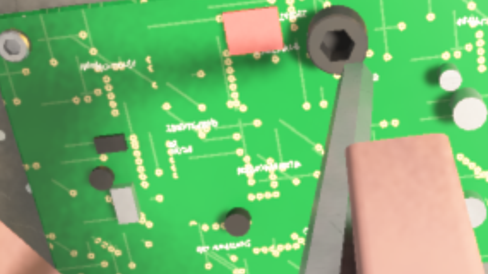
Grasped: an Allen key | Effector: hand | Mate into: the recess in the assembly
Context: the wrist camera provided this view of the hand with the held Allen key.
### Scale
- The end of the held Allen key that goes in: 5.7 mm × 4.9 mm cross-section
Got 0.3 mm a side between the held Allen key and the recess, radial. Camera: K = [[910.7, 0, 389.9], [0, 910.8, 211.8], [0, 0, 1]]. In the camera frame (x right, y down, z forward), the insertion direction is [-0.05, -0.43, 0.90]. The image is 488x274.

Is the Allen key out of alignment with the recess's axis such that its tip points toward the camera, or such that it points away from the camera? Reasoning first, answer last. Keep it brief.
If it were straight, the Allen key would be seen about 17° from end-on
It's seen about 14° from end-on
Its rear end leans 17 - 14 = 3° toward the camera, so its tip points away from the camera
Final answer: away

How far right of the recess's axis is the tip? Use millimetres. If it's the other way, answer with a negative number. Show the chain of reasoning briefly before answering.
Tip at [356, 77], recess at [337, 45]
Gap along the axis ≈ 18.3 mm
Pushed straight in, it lands at [354, 46]
Its miss has a component of 17.3 px right
Scale that way ≈ 5.68 px/mm
Offset = 17.3 / 5.68 = 3.0 mm
Final answer: 3.0

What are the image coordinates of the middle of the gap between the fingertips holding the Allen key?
[189, 221]

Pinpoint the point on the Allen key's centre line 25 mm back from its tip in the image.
[350, 123]

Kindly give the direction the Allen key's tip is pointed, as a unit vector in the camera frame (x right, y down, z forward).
[0.00, -0.38, 0.92]

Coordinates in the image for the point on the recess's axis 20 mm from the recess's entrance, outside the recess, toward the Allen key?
[336, 80]

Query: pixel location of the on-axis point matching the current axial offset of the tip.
[337, 76]

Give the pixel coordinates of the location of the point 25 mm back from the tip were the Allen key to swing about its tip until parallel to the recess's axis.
[359, 133]
